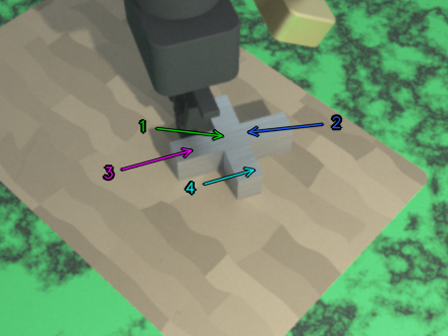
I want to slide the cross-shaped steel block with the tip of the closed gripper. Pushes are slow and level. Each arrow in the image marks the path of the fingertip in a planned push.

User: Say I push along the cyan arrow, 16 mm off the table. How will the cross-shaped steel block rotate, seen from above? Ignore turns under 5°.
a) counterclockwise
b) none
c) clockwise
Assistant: a
